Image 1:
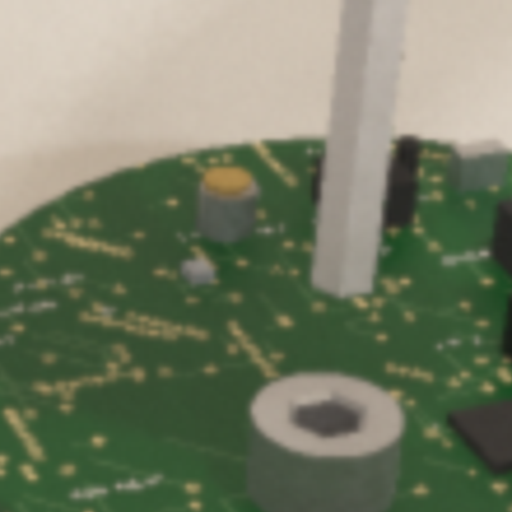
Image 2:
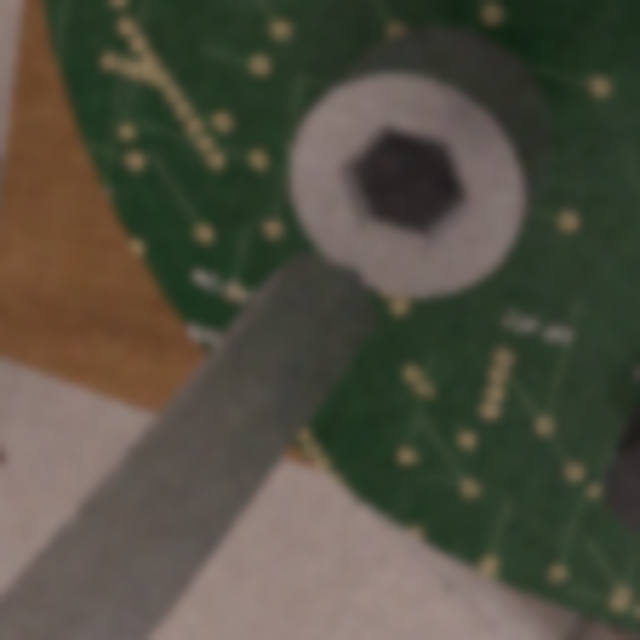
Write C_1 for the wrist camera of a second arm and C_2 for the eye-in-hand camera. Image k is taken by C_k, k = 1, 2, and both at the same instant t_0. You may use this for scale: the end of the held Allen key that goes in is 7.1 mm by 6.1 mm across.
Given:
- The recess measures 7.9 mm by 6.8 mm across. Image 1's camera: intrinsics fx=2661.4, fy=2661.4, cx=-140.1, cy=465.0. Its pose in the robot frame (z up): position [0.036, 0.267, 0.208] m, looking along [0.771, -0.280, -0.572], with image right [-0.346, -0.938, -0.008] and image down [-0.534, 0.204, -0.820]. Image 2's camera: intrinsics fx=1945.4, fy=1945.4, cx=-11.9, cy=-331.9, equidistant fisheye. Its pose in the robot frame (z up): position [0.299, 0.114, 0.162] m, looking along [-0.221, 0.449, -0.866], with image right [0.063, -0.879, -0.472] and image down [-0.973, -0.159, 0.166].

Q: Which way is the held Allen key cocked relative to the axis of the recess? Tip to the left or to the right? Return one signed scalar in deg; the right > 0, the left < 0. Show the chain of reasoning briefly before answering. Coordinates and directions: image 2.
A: Tip at [323, 299]
30 mm back along its center line: [90, 598]
If it were straight, that would be at [105, 582]
The difference has a component of 14.8 px to the left
At about 20.53 px/mm, that's 14.8 / 20.53 = 0.7 mm
Its back end leans asin(0.7 / 30) = 1° that way, so its tip points to the right
Answer: 1

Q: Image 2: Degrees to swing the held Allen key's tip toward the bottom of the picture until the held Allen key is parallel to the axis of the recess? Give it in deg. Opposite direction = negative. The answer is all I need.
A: 2
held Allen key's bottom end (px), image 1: [342, 282]
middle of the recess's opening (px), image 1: [327, 414]
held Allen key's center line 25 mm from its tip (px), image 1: [367, 68]
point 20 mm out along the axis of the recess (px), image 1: [345, 252]
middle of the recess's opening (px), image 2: [404, 188]
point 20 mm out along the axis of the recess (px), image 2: [302, 327]
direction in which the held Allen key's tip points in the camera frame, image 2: [0.49, -0.21, 0.85]
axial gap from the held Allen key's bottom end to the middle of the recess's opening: 16.4 mm
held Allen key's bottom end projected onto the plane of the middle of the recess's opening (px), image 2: [405, 187]
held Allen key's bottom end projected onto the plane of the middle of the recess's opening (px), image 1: [327, 414]
